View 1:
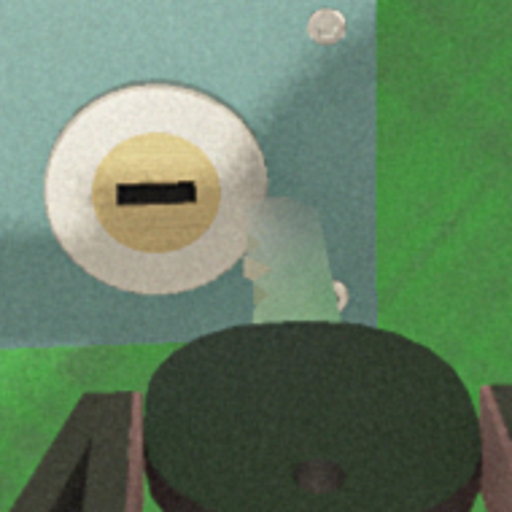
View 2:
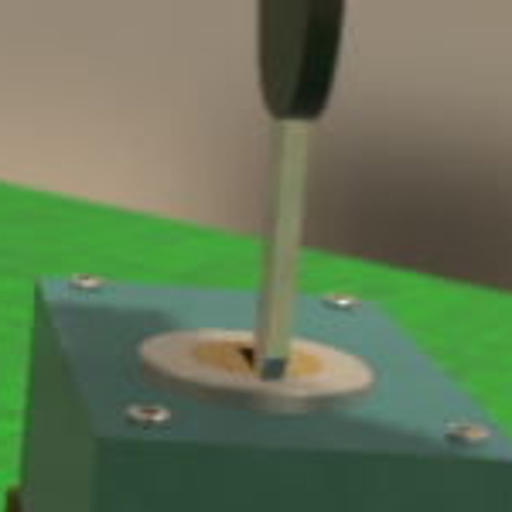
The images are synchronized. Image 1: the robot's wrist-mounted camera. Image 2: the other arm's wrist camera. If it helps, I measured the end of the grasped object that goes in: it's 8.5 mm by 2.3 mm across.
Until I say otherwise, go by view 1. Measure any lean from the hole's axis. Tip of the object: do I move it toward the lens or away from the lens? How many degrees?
Away from the lens, 2.1°
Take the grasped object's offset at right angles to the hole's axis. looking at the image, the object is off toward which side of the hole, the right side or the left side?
the right side
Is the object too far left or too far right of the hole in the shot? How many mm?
Right, 13.3 mm
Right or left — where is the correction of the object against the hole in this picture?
Left
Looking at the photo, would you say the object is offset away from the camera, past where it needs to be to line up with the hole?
Yes
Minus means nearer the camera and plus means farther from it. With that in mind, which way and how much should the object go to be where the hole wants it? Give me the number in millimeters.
-1.6 mm
